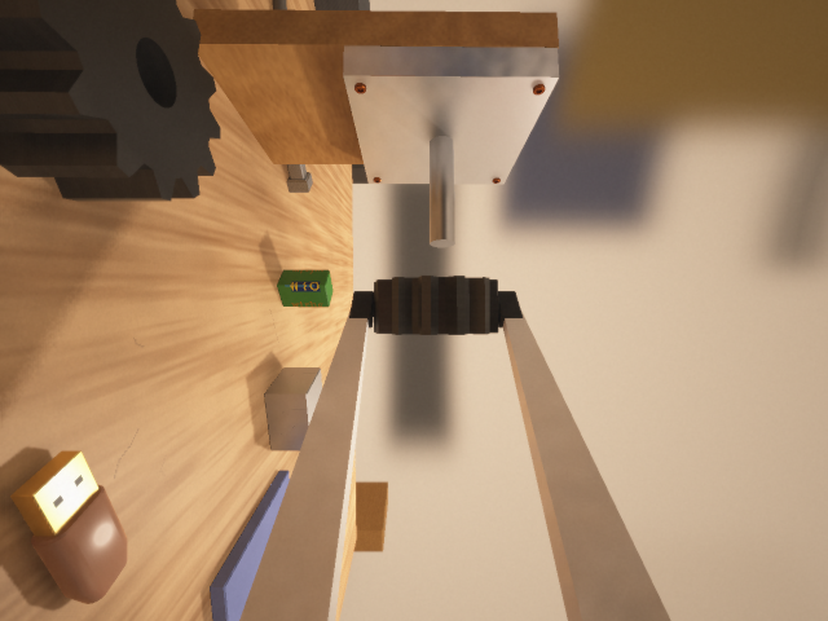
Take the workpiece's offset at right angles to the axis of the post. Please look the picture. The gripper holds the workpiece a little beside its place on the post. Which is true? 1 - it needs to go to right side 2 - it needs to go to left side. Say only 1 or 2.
1

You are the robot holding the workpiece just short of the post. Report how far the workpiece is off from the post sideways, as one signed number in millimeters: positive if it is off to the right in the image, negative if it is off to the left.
-3.4 mm

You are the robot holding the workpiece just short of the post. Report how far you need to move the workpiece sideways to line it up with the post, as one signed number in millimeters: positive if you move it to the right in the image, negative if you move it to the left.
+3.4 mm

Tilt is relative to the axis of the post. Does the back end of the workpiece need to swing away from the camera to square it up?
No

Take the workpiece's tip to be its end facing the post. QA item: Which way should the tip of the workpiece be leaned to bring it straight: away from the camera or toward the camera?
The tip should be leaned 7.2° away from the camera.
